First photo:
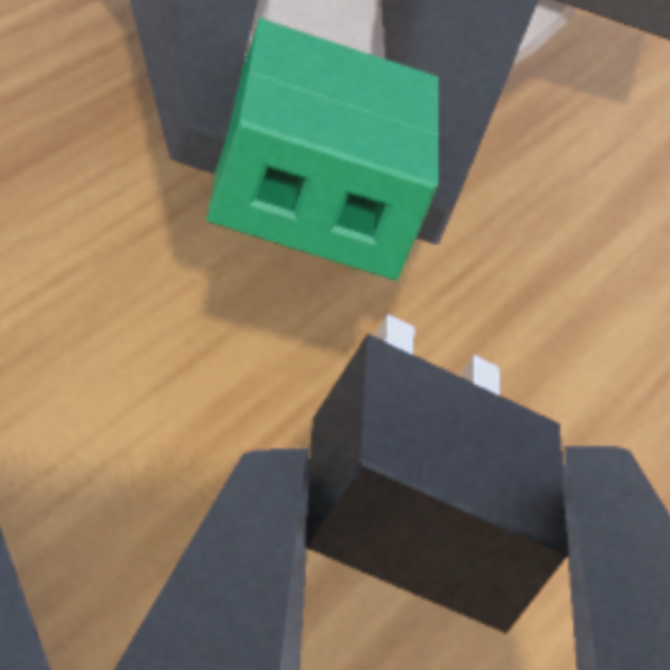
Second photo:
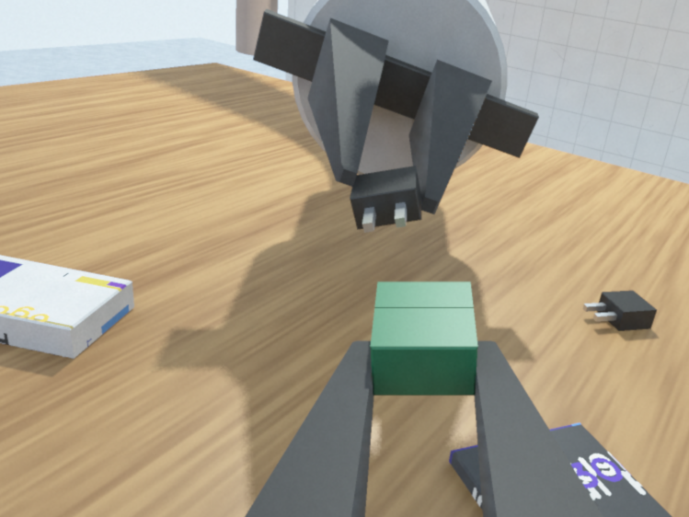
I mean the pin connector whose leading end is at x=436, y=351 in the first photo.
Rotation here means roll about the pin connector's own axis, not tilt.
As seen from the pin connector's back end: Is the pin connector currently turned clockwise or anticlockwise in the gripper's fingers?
Clockwise

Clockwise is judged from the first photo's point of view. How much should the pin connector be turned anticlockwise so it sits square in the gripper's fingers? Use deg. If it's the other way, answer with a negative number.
30

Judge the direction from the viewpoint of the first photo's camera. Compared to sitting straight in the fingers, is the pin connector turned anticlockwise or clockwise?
Clockwise
